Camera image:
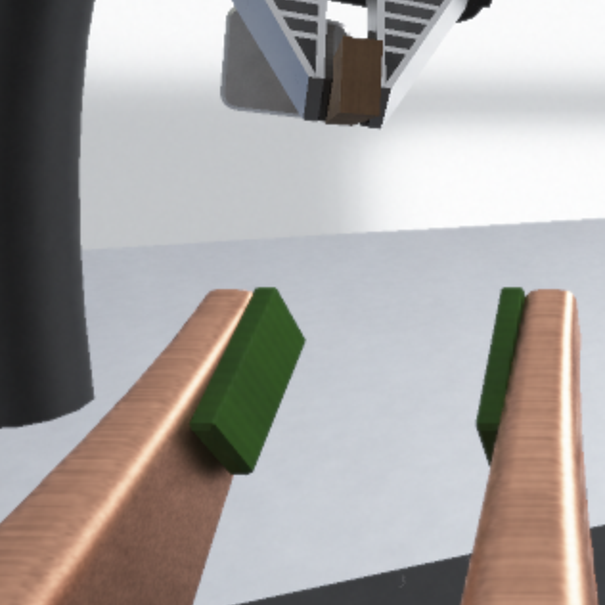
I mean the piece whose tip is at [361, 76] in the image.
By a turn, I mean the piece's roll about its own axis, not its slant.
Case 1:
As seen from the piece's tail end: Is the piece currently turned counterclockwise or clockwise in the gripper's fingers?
Clockwise
